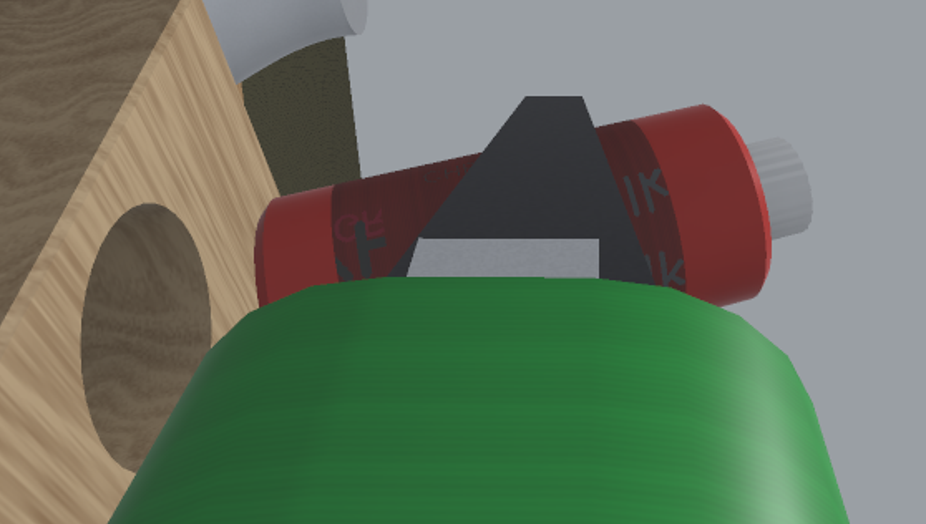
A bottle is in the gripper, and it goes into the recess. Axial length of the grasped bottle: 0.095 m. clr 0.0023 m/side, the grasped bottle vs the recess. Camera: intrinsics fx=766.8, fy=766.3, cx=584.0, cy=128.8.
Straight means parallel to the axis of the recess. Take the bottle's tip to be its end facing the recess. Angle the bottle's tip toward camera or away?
away

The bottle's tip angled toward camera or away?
toward

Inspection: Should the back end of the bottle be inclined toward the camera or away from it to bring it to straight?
The back end should be inclined 4.2° toward the camera.

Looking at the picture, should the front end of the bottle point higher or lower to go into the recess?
higher

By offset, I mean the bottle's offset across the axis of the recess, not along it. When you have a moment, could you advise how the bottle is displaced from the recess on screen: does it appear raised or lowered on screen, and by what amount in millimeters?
Raised, 1.8 mm

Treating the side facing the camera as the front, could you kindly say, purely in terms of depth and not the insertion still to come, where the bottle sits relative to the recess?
Behind it

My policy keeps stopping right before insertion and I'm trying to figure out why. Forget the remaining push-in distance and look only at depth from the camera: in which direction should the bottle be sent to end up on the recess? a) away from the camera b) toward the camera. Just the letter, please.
b

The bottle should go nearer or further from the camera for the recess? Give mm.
Nearer, 6.0 mm.
